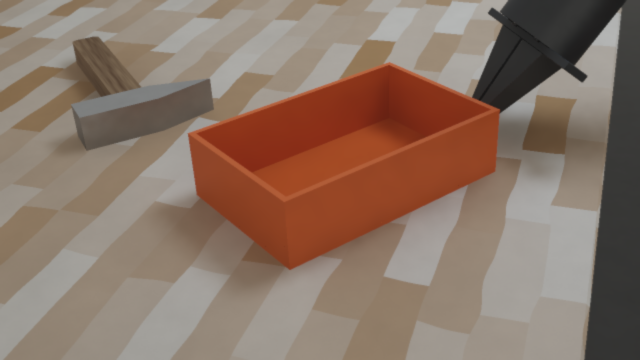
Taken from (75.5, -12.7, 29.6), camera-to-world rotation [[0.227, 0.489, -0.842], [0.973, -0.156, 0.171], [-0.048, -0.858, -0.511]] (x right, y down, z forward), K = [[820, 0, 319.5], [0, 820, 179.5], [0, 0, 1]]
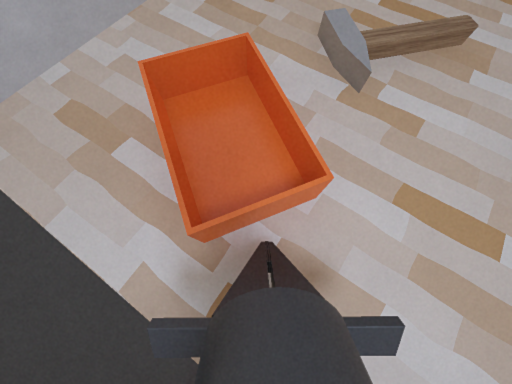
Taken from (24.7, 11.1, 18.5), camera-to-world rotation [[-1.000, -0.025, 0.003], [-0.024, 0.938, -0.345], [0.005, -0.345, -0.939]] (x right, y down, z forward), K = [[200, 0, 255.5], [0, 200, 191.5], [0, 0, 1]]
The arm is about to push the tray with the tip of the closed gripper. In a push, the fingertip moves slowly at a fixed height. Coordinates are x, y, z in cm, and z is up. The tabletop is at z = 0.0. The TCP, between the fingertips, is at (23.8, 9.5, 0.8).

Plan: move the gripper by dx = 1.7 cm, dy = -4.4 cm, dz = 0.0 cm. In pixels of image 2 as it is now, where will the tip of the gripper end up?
(248, 196)

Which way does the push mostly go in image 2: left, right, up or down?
up

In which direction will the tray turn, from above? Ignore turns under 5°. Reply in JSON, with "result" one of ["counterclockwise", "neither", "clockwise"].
{"result": "neither"}
